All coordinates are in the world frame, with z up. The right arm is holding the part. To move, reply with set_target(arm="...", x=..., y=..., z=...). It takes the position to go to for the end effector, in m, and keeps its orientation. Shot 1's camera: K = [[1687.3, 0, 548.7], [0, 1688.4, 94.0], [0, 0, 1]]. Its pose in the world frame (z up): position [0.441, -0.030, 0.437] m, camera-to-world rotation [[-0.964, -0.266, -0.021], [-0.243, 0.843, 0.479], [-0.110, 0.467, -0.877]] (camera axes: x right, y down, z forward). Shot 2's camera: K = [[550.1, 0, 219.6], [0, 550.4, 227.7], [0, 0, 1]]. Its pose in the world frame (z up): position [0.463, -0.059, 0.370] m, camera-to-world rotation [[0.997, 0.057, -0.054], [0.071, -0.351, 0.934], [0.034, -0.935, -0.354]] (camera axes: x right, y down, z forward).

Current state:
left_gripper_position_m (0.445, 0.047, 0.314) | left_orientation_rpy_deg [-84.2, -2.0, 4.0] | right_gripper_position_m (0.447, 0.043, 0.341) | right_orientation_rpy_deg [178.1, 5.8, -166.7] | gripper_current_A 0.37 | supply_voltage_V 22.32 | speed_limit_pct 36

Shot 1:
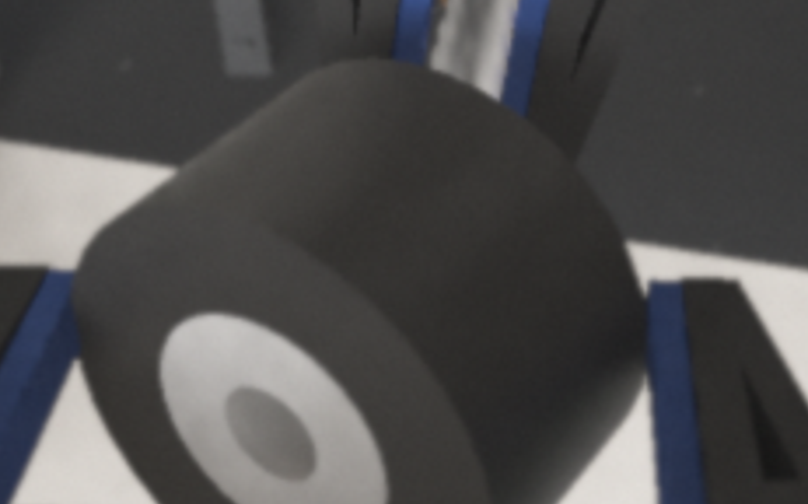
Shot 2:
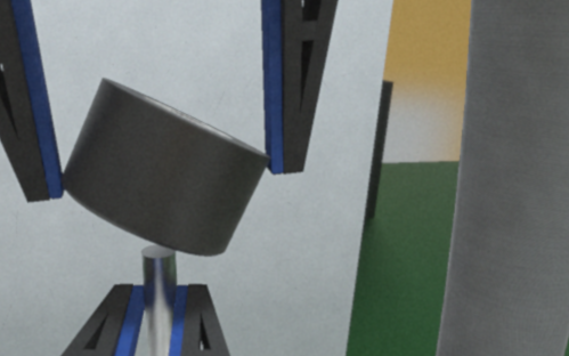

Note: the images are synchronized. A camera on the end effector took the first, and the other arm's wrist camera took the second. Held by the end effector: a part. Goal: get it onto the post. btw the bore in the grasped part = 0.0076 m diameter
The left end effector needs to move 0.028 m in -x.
set_target(arm="left", x=0.417, y=0.047, z=0.314)
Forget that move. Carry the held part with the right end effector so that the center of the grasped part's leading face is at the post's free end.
set_target(arm="right", x=0.449, y=0.046, z=0.332)
